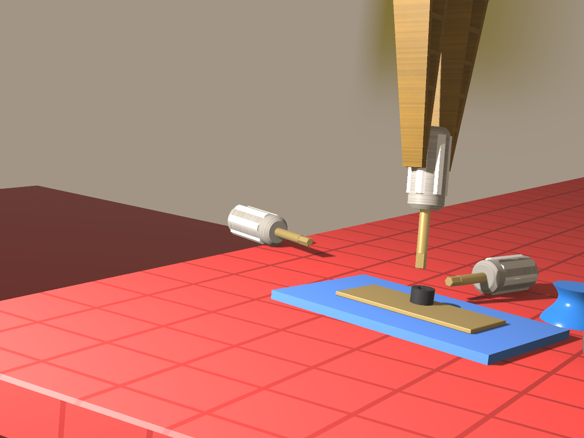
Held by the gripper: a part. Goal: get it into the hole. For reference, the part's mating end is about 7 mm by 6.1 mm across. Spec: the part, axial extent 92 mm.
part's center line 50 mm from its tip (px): (426, 192)
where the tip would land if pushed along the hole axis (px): (419, 279)
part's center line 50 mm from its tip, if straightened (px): (430, 193)
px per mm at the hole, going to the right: 1.6
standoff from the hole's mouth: 7 mm
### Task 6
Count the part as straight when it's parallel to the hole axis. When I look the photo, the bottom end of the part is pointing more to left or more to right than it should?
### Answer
right
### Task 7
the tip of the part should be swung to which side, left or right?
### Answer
left
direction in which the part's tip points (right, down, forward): [-0.08, 1.00, 0.01]
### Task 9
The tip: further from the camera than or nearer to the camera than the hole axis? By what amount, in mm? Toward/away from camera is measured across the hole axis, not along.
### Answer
Can't tell exactly from this view: probably between 22 mm further and 35 mm further. A closer look or another angle would help.
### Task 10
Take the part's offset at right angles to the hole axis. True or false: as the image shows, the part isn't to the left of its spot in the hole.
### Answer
False
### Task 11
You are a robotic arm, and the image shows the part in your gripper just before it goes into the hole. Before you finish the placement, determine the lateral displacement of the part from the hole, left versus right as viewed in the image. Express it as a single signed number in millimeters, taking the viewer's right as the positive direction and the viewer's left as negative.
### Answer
-3 mm
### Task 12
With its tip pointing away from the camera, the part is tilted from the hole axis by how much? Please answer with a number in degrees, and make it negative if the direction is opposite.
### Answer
-9
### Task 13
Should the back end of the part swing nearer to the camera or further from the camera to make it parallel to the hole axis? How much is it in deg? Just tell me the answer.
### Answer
nearer, 9 degrees
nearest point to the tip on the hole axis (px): (424, 277)
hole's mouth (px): (423, 288)
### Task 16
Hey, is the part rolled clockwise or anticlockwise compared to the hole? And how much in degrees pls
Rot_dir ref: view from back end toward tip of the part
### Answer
Can't tell exactly from this view: probably between 26 degrees clockwise and 18 degrees anticlockwise. A closer look or another angle would help.
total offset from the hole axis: 26 mm
